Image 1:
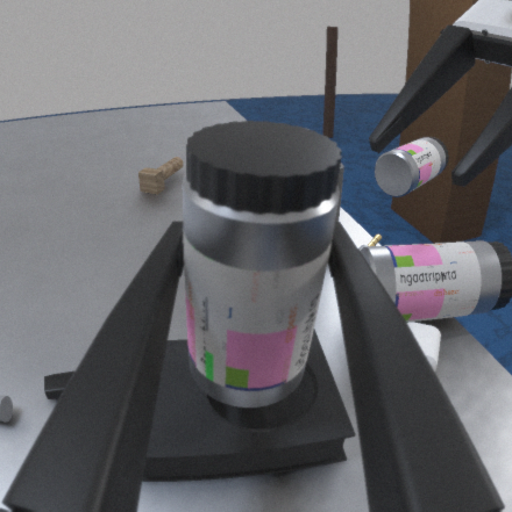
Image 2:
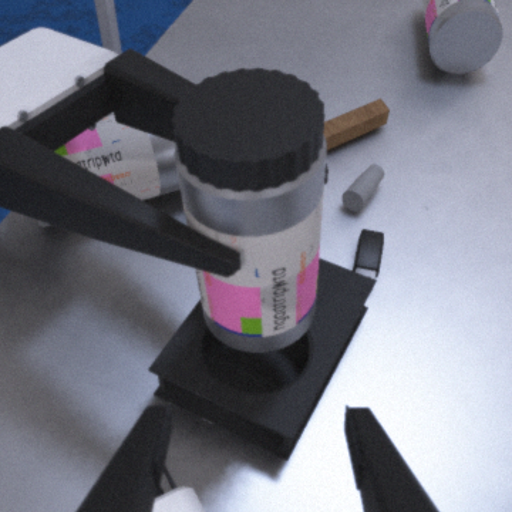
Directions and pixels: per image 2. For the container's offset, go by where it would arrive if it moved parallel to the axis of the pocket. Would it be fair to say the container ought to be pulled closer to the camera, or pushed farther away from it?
pulled

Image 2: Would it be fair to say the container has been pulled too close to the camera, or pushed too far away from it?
pushed

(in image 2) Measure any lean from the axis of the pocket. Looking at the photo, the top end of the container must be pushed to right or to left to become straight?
right
